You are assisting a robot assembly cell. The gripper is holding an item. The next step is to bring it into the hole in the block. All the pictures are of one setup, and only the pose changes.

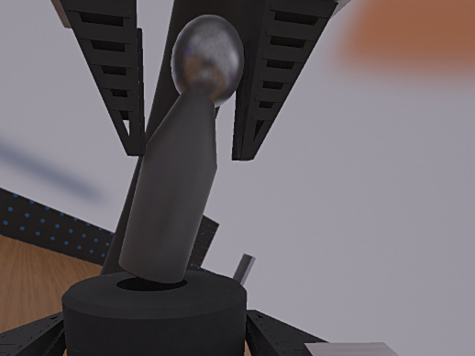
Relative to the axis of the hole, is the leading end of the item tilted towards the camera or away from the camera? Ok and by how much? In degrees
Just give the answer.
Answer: 8° away
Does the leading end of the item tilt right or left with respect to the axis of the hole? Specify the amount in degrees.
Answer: 16° left
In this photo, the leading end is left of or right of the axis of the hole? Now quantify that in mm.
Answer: 0.3 mm left
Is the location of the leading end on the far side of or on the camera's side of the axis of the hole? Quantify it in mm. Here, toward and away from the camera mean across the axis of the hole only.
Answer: 3.3 mm to the far side

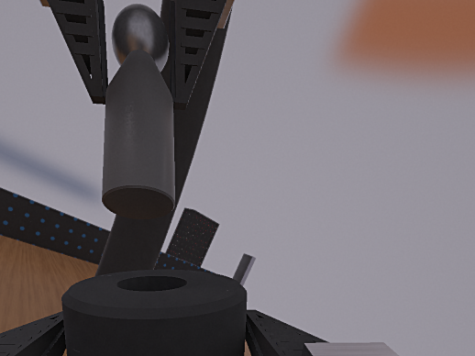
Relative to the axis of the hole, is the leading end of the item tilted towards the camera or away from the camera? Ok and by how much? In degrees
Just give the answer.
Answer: 21° towards
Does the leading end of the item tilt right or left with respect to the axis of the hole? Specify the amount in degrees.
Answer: 2° left
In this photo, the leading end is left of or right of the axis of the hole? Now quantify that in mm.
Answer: 3.3 mm left
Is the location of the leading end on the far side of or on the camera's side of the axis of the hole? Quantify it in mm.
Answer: 0.1 mm to the camera's side

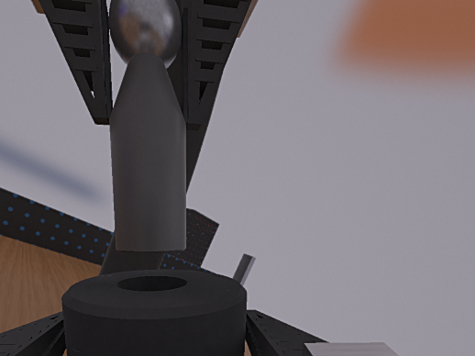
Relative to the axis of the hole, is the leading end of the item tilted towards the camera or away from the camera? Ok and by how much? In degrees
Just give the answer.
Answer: 0°
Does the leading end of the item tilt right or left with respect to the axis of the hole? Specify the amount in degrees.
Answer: 0°
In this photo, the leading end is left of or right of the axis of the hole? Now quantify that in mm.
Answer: 0.0 mm
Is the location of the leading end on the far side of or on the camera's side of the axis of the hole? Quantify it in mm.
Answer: 0.0 mm

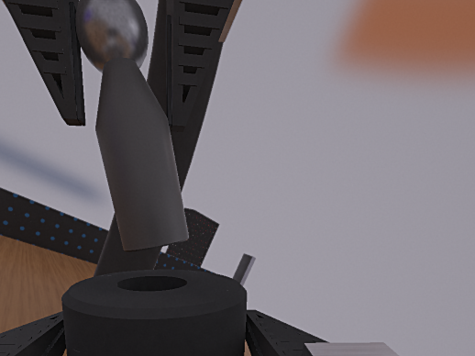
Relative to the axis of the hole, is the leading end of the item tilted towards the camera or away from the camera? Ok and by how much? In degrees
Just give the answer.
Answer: 1° away
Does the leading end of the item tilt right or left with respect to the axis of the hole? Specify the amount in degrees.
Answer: 10° right
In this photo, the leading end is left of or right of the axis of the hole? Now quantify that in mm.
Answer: 1.8 mm right
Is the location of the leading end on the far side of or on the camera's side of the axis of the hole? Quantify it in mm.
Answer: 4.0 mm to the far side

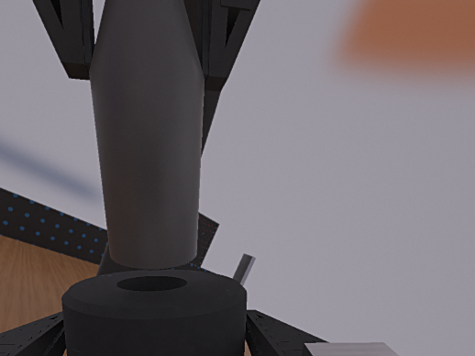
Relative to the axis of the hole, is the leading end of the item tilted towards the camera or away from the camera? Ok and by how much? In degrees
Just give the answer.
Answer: 15° away
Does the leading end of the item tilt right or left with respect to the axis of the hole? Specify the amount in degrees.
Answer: 1° right
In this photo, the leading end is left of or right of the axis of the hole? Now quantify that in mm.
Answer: 0.7 mm right
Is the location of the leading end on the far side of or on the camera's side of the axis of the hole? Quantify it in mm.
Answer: 15.8 mm to the camera's side

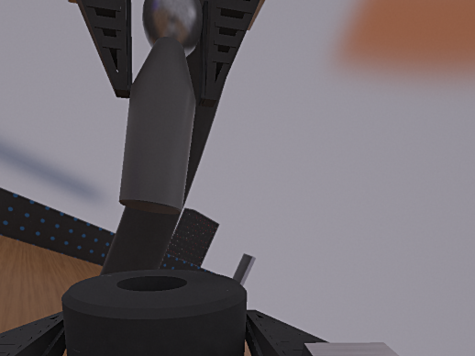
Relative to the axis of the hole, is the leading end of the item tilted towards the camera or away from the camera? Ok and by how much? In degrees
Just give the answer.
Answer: 4° towards
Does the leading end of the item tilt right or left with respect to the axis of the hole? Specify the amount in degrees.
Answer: 8° left
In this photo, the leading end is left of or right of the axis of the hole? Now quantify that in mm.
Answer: 0.1 mm right
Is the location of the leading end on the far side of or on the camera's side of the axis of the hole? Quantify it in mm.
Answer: 10.9 mm to the far side

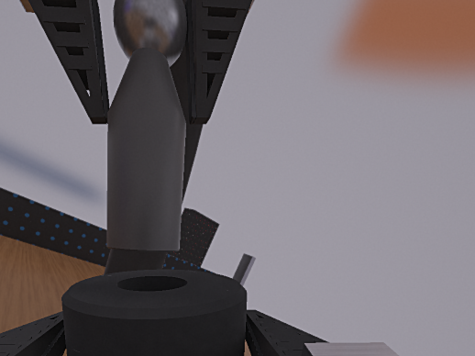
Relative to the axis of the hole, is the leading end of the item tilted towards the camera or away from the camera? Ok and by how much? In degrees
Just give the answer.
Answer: 1° towards
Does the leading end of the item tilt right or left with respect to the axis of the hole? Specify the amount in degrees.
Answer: 4° left
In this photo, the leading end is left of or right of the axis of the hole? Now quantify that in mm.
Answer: 2.4 mm left
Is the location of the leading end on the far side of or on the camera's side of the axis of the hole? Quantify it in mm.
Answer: 2.1 mm to the camera's side

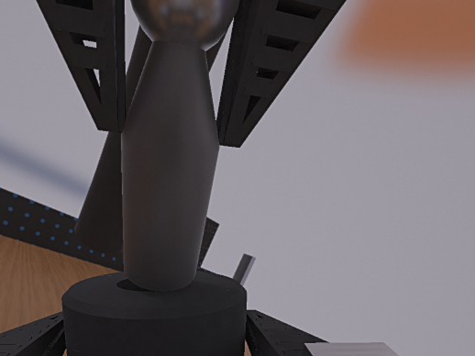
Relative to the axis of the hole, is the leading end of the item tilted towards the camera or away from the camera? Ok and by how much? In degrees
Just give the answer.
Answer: 27° away
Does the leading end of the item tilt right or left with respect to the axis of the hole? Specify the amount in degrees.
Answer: 4° left
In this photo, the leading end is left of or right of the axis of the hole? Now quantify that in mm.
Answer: 2.6 mm right
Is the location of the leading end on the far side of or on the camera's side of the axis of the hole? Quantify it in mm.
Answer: 3.9 mm to the camera's side
